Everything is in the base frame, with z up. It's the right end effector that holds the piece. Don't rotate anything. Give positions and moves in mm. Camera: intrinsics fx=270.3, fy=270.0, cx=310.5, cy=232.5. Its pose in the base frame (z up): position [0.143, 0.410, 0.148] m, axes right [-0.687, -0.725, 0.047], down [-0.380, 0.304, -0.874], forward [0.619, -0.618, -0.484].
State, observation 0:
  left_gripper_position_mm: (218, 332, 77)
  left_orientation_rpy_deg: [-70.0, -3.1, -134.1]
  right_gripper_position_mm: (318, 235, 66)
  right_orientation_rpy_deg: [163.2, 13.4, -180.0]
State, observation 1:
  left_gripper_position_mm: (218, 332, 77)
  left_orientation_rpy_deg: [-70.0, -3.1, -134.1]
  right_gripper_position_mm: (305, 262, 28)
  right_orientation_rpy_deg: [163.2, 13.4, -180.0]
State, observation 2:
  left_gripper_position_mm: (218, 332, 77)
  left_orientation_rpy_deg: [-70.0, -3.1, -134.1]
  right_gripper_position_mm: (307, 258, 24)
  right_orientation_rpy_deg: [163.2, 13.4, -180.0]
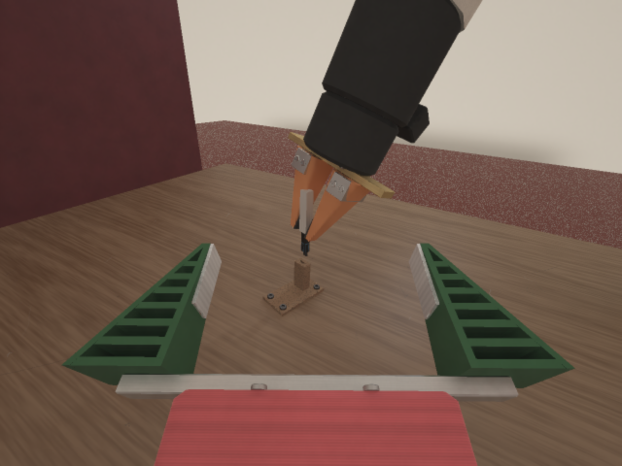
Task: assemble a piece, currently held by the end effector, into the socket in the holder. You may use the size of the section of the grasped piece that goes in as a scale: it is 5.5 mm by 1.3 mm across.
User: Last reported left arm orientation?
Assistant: [-70.0, -3.1, -134.1]

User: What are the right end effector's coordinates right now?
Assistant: (307, 258, 24)

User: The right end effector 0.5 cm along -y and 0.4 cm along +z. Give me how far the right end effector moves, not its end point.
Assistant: (0, -5, 4)
